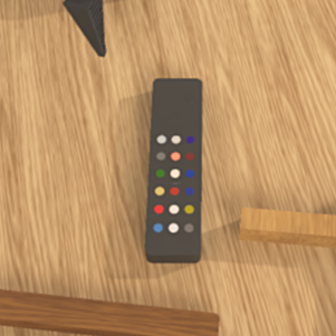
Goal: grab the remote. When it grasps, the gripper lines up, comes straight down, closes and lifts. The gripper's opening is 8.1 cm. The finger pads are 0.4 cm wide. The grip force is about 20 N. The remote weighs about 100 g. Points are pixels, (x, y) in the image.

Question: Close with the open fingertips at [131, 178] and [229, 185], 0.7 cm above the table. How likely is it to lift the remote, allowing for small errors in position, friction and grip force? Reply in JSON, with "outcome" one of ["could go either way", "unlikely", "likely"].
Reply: {"outcome": "likely"}
